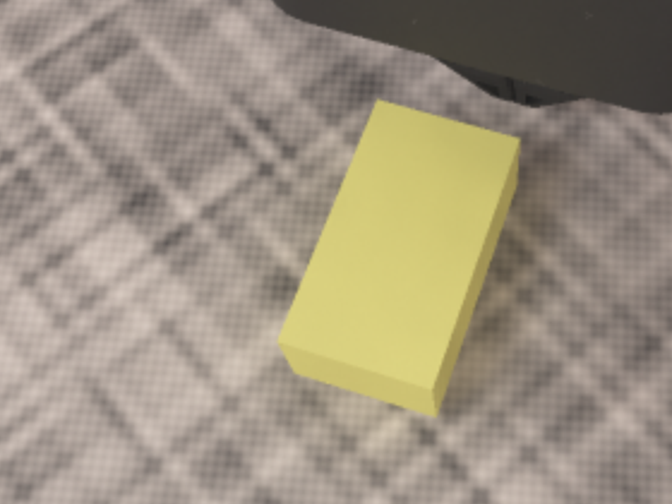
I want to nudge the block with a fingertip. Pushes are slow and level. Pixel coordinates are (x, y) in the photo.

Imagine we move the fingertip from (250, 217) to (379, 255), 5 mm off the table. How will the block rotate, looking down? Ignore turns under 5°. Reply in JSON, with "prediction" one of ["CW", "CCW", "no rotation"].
{"prediction": "no rotation"}
